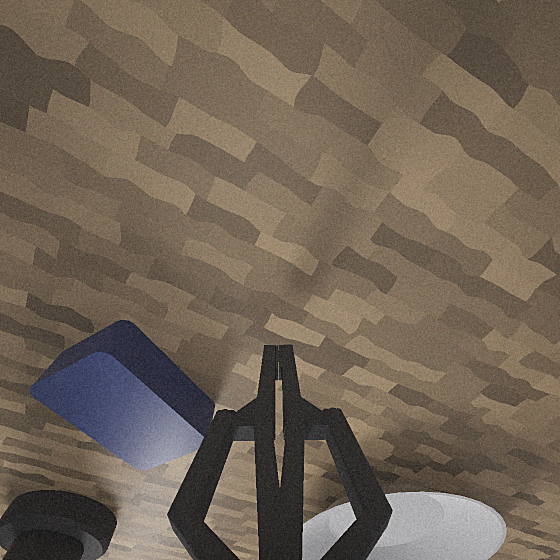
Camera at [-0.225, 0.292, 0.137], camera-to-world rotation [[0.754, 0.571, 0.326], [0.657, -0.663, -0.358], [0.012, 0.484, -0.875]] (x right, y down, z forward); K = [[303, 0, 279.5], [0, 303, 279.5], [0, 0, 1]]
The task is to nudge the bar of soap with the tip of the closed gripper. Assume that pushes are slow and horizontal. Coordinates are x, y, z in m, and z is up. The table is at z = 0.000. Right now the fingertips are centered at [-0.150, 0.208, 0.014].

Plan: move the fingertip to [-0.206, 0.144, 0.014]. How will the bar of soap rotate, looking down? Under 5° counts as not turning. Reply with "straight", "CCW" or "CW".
CCW
